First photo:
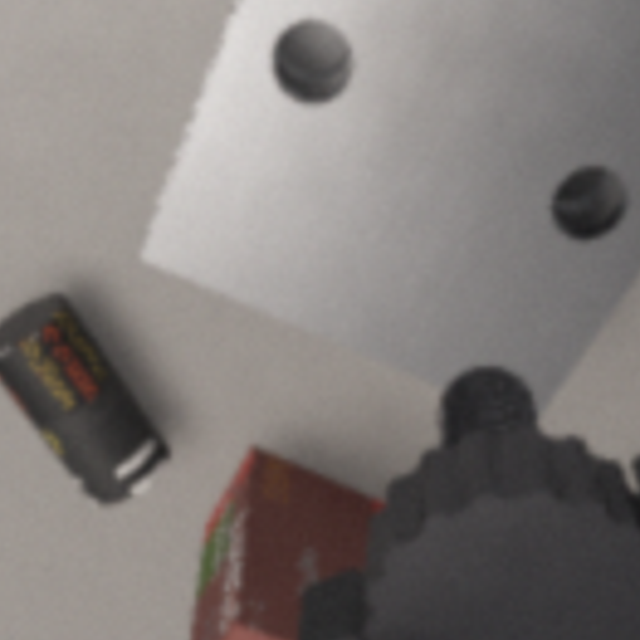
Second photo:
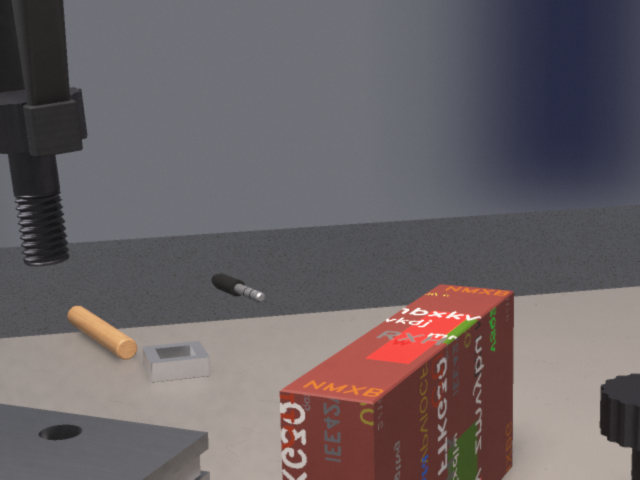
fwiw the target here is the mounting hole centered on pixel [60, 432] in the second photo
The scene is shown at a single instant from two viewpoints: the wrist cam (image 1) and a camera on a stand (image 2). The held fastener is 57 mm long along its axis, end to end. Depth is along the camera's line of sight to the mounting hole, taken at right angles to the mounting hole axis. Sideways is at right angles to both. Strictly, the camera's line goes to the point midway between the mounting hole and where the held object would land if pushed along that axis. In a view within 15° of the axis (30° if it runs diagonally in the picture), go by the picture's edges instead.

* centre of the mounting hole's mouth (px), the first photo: [589, 204]
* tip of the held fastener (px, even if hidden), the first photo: [485, 407]
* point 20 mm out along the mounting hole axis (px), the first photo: [606, 243]
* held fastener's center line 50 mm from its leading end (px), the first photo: [512, 589]
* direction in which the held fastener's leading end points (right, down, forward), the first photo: [0.02, -0.59, 0.81]
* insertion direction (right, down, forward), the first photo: [-0.02, -0.64, 0.77]
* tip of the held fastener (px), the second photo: [47, 260]
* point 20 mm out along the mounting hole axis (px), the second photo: [57, 381]
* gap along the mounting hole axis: 73.3 mm
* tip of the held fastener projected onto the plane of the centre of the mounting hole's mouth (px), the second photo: [61, 461]
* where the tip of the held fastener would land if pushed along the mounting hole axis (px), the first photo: [449, 226]
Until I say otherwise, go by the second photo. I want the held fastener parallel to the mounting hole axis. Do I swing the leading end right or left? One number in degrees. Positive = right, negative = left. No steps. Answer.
-3.9
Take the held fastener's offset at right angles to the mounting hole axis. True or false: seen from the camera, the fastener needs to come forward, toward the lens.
False
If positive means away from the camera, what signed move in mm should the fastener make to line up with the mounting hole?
+29.8 mm
